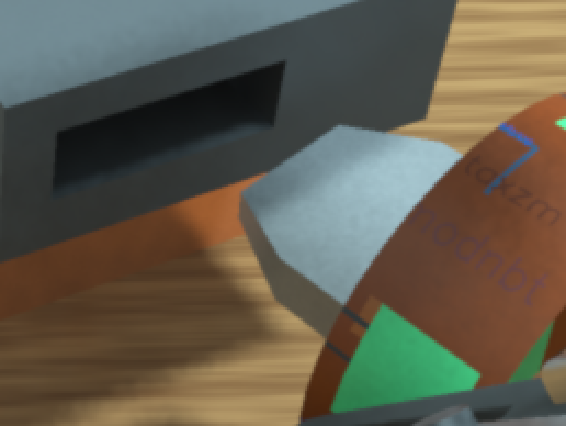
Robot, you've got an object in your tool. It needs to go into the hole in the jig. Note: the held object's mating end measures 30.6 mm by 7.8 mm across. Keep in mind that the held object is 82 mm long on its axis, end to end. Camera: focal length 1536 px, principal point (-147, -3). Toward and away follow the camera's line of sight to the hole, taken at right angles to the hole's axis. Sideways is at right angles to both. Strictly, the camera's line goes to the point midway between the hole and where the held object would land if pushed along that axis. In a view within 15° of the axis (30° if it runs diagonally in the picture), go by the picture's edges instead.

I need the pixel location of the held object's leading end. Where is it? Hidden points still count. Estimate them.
(289, 170)
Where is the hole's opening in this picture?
(169, 129)
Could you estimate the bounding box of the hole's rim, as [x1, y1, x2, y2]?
[51, 59, 286, 200]
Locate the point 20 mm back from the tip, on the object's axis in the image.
(413, 256)
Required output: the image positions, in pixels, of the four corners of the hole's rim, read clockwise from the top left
(56, 131), (286, 59), (273, 127), (51, 200)
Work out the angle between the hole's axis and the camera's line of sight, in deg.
53
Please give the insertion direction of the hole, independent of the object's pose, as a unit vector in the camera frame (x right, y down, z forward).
[-0.39, -0.54, 0.74]
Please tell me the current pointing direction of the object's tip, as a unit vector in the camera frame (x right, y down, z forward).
[-0.59, -0.46, 0.67]
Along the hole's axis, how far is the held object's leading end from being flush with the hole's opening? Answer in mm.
8.6 mm
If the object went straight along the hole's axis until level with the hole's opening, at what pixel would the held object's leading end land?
(251, 131)
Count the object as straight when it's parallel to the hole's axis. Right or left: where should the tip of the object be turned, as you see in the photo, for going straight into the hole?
right
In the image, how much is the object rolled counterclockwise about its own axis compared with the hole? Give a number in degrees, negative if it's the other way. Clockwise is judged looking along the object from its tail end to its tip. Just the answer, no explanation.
4
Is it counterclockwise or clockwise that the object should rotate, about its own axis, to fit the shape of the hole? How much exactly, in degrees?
4 degrees clockwise
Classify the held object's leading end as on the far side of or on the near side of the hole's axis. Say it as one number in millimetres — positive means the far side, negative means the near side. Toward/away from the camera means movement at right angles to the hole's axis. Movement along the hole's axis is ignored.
12.5
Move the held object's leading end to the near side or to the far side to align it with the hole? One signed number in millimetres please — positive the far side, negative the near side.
-12.5
